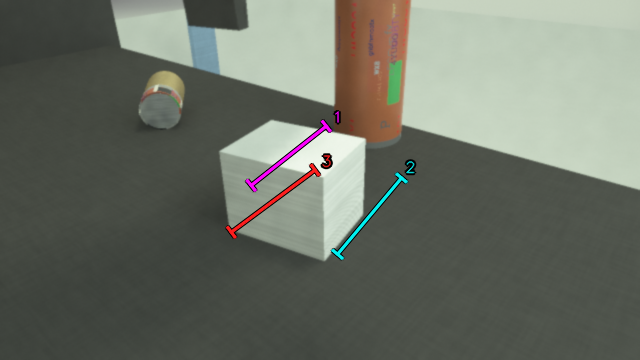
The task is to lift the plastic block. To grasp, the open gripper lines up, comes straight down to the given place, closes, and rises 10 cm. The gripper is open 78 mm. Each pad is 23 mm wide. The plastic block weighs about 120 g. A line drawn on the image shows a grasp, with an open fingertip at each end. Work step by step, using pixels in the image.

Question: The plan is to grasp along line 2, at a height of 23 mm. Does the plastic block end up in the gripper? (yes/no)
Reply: Open fingertips: (337, 254) and (401, 177)
Way in: clear.
Between the pads: nothing. They close 5 mm to the side of it.
Answer: no
